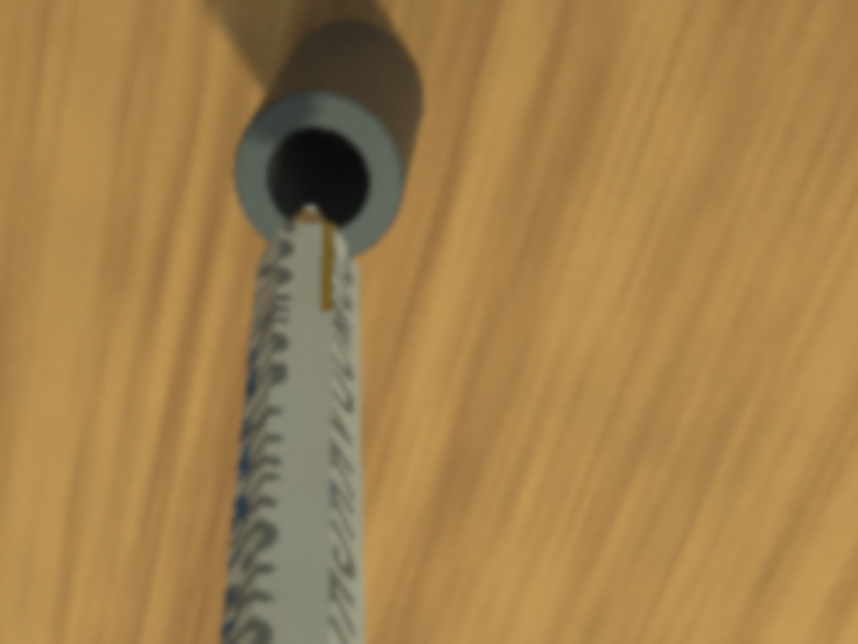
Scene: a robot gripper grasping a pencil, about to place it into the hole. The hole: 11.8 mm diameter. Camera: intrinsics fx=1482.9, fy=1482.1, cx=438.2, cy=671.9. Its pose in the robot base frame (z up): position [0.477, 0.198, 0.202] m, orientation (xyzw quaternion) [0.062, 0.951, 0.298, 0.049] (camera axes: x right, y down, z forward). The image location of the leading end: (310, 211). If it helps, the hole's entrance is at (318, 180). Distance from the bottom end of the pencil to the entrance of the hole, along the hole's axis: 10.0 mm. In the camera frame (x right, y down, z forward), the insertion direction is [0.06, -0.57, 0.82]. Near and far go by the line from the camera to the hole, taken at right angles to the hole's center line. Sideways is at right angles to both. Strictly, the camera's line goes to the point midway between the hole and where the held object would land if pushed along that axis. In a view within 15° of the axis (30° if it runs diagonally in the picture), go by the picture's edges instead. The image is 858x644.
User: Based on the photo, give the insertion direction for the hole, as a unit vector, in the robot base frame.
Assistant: [0.00, 0.00, -1.00]
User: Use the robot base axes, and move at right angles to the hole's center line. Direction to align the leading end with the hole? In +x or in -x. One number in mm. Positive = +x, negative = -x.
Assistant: 0.3
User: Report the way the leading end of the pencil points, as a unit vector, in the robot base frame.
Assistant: [0.09, -0.12, -0.99]
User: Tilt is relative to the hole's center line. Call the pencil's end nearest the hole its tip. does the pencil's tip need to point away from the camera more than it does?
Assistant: yes
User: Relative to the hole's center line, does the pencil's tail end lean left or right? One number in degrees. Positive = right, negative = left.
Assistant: 8
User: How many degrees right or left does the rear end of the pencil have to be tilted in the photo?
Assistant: 8° left.
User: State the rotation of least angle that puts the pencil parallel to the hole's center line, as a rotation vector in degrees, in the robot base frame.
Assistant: [7, 5, 0]
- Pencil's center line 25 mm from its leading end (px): (305, 325)
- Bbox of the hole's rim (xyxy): [266, 126, 370, 232]
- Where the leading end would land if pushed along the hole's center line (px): (321, 182)
